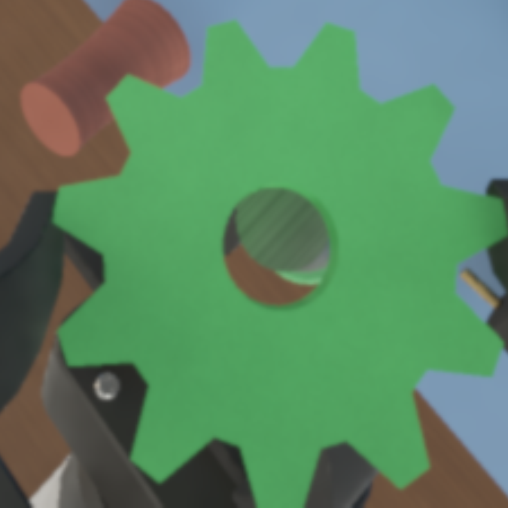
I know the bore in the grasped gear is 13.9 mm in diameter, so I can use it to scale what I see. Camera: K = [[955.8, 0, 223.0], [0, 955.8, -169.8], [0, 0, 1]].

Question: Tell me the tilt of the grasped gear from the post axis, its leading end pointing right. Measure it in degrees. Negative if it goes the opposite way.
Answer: -15
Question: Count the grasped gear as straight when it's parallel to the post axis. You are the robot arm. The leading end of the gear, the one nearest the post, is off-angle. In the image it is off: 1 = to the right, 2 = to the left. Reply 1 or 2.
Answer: 2
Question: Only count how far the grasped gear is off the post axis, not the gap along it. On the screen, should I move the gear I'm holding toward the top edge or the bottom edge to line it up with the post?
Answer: top
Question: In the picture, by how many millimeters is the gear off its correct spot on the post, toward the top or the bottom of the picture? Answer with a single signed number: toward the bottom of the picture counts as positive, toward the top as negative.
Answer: +4 mm
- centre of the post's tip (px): [283, 218]
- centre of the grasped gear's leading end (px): [275, 244]
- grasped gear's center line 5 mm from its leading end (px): [278, 245]
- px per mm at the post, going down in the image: 7.8
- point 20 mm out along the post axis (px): [251, 210]
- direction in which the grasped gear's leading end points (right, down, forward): [-0.01, 0.39, 0.92]
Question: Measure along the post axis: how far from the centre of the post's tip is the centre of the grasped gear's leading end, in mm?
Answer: Can't tell exactly from nearly end-on: about 3 to 18 mm. A look from the side would help.
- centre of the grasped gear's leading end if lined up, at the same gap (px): [268, 214]
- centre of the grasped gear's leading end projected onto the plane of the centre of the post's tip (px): [290, 246]
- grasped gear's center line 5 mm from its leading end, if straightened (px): [267, 243]
